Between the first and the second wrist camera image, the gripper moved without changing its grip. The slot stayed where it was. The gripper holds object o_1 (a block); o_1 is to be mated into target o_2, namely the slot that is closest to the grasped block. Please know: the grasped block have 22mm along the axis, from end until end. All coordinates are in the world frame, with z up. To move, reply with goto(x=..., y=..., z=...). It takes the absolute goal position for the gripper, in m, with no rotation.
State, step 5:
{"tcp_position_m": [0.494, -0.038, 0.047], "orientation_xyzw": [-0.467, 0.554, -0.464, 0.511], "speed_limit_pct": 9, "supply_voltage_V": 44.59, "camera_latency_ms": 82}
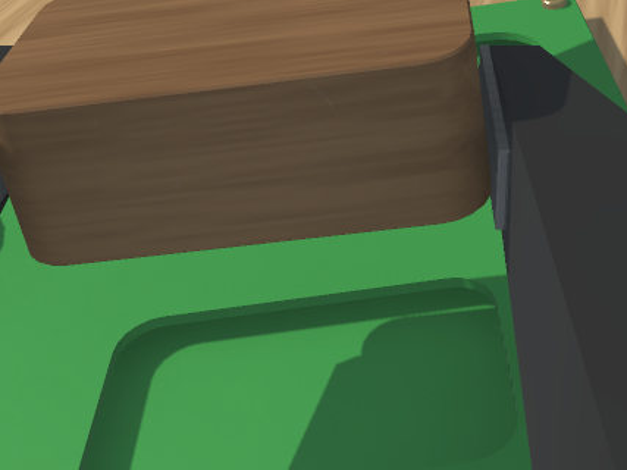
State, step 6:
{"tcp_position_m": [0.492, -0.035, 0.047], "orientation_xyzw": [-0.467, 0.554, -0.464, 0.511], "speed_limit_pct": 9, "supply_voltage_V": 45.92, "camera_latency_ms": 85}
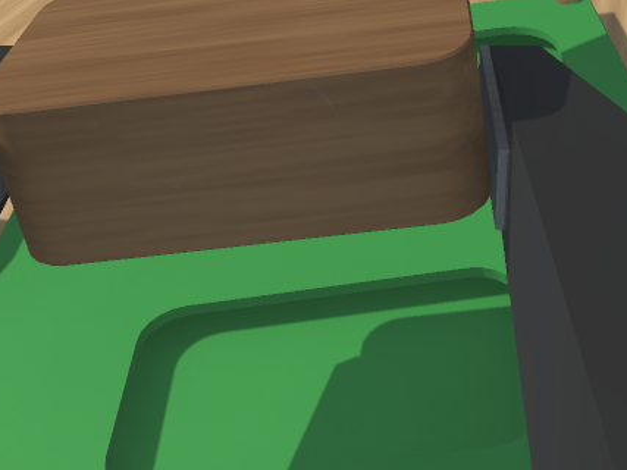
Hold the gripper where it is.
goto(x=0.492, y=-0.035, z=0.047)
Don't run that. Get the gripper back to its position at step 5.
goto(x=0.494, y=-0.038, z=0.047)
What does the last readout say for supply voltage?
45.92 V
